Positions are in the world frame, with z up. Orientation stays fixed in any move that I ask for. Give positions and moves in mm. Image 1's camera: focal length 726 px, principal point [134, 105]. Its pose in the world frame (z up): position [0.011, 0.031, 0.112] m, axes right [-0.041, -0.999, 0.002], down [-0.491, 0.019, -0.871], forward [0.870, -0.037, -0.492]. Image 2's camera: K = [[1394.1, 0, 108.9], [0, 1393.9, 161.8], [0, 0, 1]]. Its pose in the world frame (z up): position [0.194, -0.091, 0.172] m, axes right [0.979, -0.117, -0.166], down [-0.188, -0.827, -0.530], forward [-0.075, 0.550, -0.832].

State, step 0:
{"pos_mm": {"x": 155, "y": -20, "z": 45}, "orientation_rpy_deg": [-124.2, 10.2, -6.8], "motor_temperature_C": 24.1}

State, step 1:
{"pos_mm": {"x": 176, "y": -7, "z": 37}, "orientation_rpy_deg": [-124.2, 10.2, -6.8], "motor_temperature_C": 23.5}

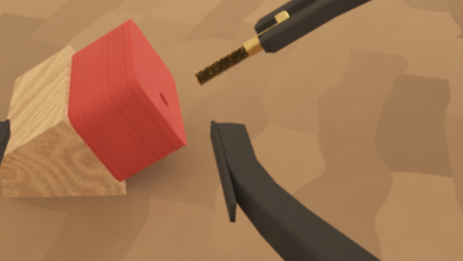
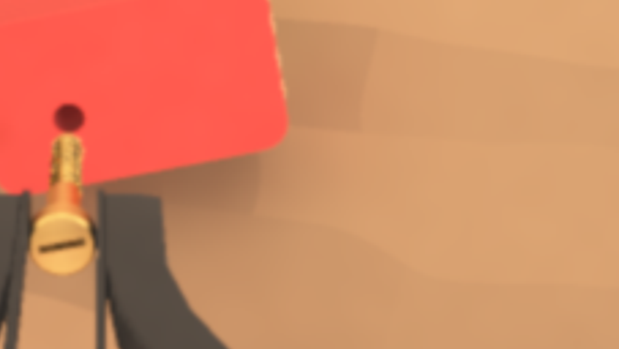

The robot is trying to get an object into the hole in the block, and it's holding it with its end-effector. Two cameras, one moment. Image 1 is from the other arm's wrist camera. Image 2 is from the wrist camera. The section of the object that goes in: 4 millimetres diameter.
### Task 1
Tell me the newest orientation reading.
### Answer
[-124.2, 10.2, -6.8]

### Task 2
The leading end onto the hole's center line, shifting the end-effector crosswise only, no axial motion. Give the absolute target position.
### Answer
{"x": 176, "y": -7, "z": 37}

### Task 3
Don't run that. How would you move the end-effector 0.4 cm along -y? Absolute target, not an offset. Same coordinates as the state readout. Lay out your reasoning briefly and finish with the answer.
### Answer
Now at {"x": 176, "y": -7, "z": 37}
Move by {"x": 0, "y": -4, "z": 0}
x: 176 + 0 = 176
y: -7 - 4 = -11
z: 37 + 0 = 37
Final answer: {"x": 176, "y": -11, "z": 37}
